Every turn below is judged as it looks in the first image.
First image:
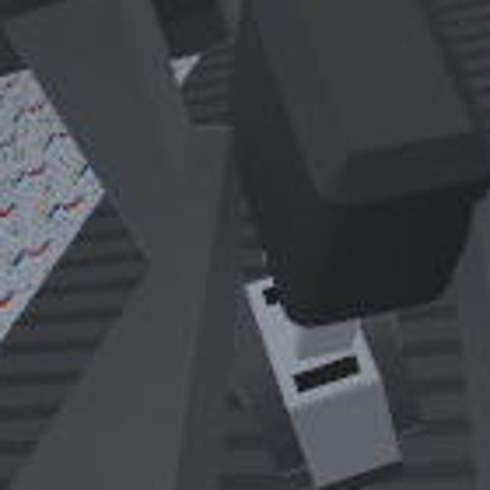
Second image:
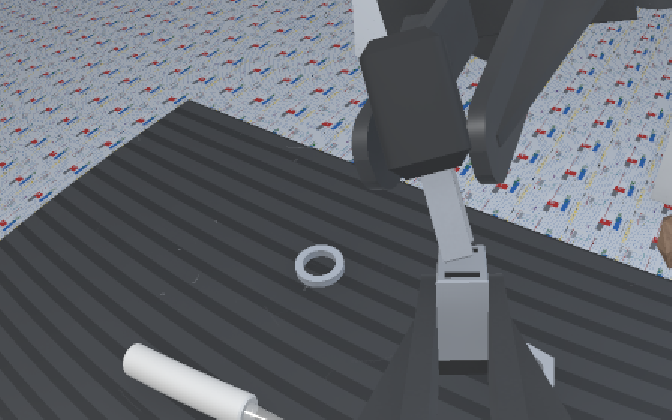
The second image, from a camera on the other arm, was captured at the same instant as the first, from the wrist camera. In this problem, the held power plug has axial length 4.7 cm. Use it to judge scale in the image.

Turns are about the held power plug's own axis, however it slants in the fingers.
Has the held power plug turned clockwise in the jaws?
No
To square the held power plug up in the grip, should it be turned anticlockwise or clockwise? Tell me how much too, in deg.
Clockwise, 17 degrees
